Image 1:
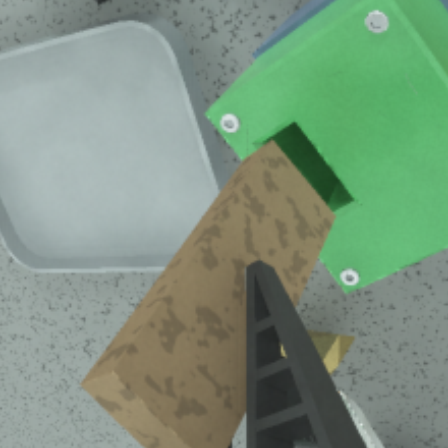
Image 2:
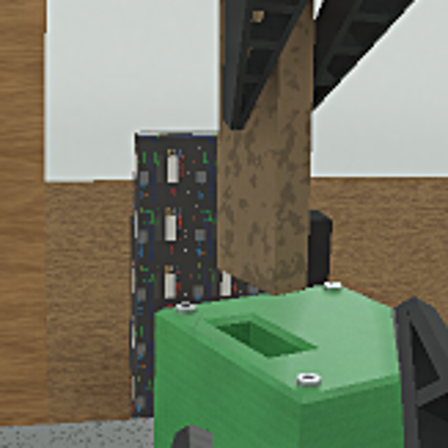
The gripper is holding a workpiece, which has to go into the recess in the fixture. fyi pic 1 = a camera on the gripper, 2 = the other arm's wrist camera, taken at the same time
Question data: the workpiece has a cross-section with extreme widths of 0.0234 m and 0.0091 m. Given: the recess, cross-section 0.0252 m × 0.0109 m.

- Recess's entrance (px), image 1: (307, 174)
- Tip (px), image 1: (290, 186)
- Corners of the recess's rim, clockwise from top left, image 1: (260, 144), (293, 123), (353, 203), (319, 221)
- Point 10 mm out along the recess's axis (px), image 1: (296, 193)
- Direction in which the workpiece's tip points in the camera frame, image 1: [0.43, -0.51, 0.74]
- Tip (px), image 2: (260, 279)
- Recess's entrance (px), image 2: (259, 333)
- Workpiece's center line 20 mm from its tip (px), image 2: (262, 194)
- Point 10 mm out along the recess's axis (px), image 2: (262, 292)
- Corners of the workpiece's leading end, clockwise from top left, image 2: (216, 268), (248, 262), (306, 289), (273, 297)
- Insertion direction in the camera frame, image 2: [-0.03, 0.97, 0.24]
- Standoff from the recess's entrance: 12.3 mm
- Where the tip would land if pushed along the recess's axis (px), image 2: (257, 329)
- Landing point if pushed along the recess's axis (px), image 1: (304, 162)

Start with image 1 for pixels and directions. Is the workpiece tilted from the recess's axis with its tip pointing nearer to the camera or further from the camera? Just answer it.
Nearer

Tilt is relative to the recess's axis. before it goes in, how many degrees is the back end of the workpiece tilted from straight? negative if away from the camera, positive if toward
-3°

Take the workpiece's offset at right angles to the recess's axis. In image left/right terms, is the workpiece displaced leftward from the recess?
Yes

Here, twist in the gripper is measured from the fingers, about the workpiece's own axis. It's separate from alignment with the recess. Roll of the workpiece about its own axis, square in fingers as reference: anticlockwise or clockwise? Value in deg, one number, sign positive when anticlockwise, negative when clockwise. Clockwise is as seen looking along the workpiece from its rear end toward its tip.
0

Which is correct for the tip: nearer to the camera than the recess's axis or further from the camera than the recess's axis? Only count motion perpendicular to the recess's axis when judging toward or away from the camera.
Nearer

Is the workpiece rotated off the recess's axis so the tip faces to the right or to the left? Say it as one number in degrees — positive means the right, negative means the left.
0

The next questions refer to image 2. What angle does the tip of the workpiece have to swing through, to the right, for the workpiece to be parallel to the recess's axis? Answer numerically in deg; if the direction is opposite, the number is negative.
-1
